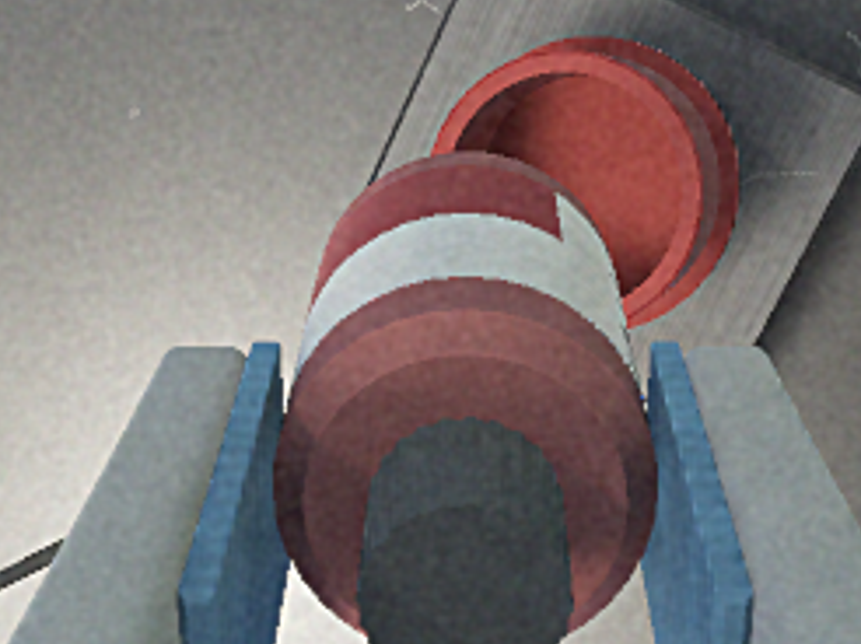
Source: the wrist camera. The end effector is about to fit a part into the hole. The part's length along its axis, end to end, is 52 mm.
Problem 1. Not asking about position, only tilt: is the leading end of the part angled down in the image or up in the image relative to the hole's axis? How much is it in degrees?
Up, 12.9 deg

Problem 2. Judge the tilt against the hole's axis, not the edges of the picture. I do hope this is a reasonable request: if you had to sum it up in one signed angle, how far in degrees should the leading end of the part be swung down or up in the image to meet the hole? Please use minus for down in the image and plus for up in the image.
-12.9°

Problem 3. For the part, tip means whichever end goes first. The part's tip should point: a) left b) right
b

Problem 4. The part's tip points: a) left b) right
a

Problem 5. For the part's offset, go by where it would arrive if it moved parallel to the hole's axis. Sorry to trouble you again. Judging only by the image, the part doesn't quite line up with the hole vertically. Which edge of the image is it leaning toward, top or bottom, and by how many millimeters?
Bottom, 5.3 mm

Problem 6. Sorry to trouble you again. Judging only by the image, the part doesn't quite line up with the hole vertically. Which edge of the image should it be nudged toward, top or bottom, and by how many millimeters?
Top, 5.3 mm

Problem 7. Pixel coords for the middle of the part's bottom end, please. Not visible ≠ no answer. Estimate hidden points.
(466, 291)

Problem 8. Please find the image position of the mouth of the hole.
(561, 194)

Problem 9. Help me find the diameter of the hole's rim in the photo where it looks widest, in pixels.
243 px

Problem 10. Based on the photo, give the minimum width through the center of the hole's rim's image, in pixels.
235 px

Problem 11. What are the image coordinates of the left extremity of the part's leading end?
(344, 296)

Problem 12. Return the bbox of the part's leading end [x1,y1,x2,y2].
[344, 171, 588, 404]

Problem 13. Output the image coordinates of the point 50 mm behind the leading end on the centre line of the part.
(465, 584)

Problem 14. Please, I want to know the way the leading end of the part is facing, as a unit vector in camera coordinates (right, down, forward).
[0.00, -0.42, 0.91]

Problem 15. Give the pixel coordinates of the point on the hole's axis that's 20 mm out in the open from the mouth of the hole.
(525, 204)

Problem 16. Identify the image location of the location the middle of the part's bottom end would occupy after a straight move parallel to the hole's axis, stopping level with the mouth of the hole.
(567, 247)
